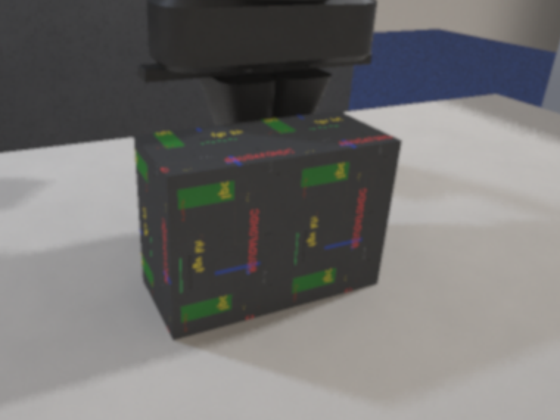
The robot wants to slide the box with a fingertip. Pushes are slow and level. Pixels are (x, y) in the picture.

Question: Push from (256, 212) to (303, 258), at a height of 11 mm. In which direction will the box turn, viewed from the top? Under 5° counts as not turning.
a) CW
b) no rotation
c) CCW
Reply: a
